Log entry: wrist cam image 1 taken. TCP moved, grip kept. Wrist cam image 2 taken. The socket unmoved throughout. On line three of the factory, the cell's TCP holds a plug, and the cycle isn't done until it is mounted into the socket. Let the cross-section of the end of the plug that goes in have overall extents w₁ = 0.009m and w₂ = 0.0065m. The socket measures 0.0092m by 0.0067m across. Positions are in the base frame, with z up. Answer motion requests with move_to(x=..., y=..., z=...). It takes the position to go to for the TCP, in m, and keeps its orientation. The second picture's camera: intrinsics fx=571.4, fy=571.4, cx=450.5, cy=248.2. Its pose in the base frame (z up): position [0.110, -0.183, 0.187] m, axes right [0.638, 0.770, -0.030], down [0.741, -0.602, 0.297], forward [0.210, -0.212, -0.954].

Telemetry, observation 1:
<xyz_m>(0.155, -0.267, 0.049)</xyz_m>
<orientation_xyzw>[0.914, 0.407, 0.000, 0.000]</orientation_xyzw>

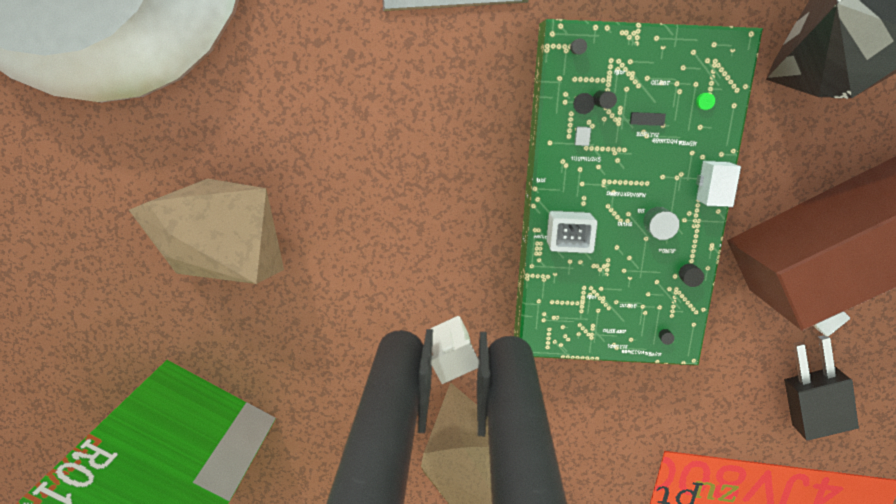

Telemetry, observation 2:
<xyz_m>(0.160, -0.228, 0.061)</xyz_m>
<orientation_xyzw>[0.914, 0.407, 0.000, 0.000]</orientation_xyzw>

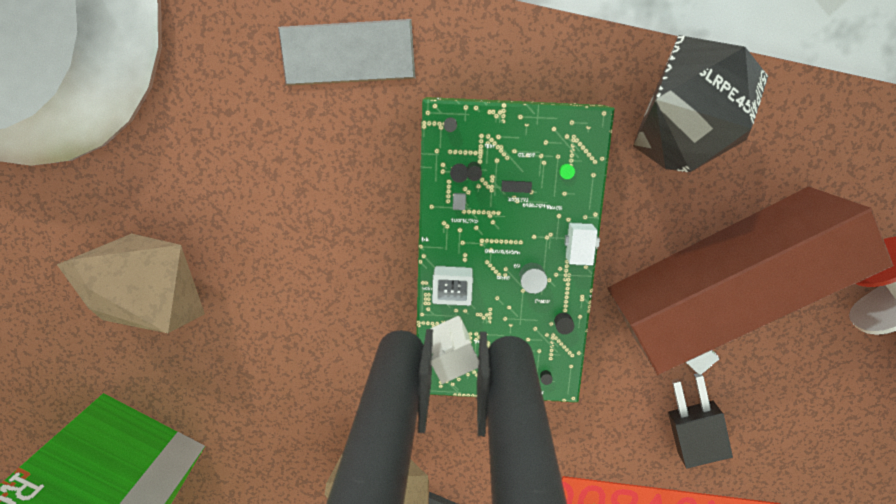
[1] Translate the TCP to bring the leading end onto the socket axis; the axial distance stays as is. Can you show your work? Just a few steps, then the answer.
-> Now at (0.160, -0.228, 0.061)
Move by (-0.003, 0.003, 0.000)
x: 0.160 - 0.003 = 0.157
y: -0.228 + 0.003 = -0.225
z: 0.061 + 0.000 = 0.061
=> move_to(x=0.157, y=-0.225, z=0.061)
